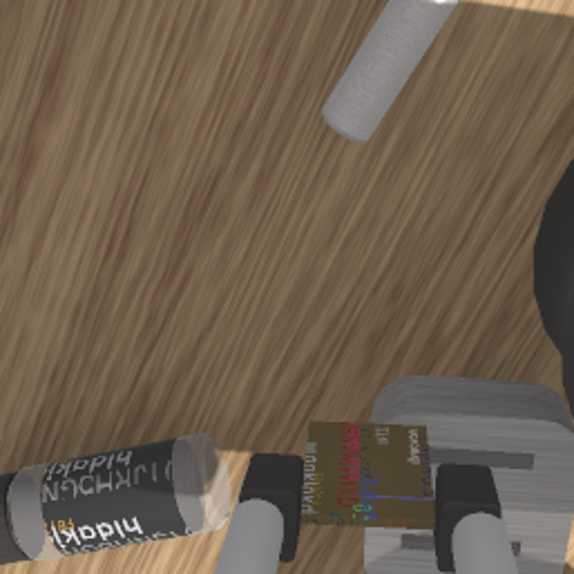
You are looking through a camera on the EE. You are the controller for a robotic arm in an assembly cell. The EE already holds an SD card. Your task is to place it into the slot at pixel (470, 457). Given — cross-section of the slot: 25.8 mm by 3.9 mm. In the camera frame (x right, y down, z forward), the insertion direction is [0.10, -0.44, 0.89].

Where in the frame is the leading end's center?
(367, 427)
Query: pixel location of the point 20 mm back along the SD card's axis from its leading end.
(367, 483)
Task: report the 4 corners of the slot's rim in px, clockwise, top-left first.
(409, 445), (534, 453), (532, 469), (407, 461)
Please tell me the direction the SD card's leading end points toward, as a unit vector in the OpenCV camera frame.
[0.08, -0.50, 0.87]
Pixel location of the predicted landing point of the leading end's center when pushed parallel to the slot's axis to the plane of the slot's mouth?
(367, 423)
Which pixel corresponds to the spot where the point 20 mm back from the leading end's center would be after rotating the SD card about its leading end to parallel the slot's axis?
(365, 477)
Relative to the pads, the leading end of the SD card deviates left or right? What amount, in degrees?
1° left
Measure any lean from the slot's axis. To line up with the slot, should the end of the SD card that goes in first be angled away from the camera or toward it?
away
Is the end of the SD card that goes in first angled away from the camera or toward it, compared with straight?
toward
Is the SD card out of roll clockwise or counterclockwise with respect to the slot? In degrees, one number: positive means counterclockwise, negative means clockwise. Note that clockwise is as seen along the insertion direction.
1
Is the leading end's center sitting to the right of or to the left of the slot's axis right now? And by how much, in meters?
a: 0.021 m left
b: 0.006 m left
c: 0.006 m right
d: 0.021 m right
a
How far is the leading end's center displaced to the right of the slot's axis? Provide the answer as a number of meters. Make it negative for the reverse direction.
-0.021
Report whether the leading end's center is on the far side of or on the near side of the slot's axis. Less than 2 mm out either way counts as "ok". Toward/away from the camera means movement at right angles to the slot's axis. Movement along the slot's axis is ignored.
near side
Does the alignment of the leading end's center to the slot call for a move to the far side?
yes
